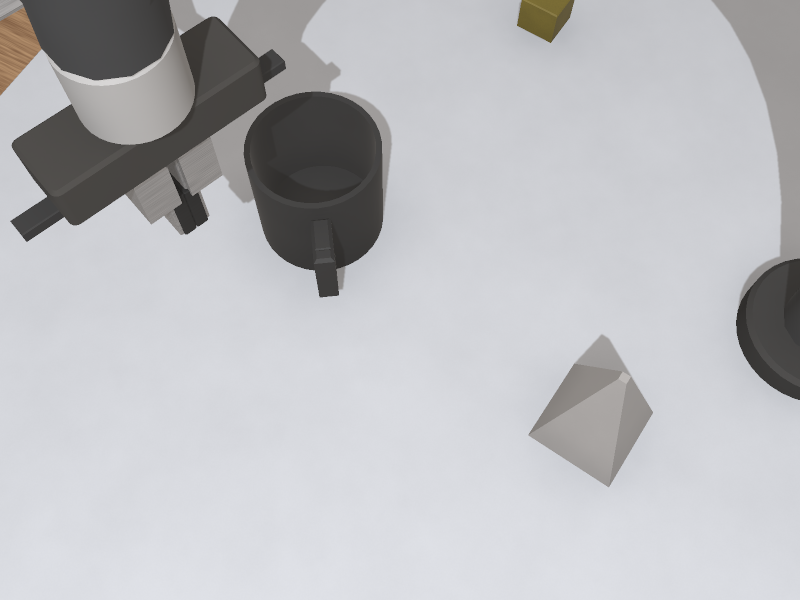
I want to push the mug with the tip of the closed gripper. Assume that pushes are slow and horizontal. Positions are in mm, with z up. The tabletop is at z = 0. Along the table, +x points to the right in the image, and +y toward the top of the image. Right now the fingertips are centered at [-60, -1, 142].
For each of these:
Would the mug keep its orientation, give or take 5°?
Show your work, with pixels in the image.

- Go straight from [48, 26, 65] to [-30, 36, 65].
Center of mass: [319, 198]
Path: [408, 239] to [273, 224]
Looking along the push, its line passes 39 mm left of the center of mass.
Pushing on the left turns it clockwise.
Answer: No.
